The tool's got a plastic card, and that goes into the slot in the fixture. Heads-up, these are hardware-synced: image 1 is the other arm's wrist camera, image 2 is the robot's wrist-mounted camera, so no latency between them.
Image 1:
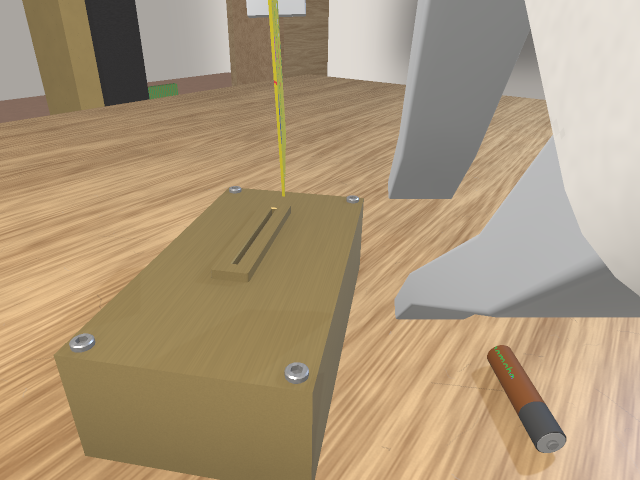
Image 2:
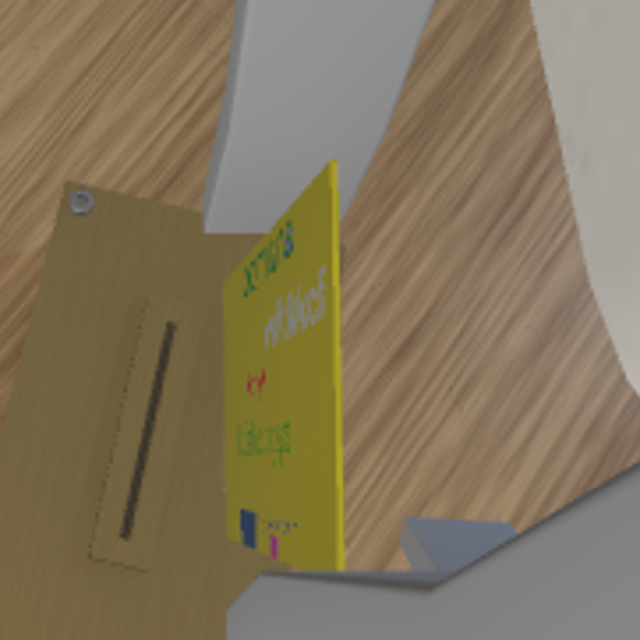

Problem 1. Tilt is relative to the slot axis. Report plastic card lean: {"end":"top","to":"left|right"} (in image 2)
{"end":"top","to":"left"}

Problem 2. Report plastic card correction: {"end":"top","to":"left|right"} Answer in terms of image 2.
{"end":"top","to":"right"}

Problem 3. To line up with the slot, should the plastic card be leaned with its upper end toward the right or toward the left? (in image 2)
Its upper end should be leaned toward the right.

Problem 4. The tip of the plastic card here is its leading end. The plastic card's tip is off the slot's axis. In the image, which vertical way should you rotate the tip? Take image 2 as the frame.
Down

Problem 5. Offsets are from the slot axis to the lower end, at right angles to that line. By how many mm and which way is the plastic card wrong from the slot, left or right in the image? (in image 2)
12 mm right

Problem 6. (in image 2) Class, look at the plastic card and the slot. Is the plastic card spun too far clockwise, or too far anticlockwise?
anticlockwise

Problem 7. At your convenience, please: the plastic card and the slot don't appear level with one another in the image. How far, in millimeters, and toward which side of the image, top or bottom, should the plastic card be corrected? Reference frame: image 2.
Toward the top, 3 mm

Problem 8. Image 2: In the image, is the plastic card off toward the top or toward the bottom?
Bottom

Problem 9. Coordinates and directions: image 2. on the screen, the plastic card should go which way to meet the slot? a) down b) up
b
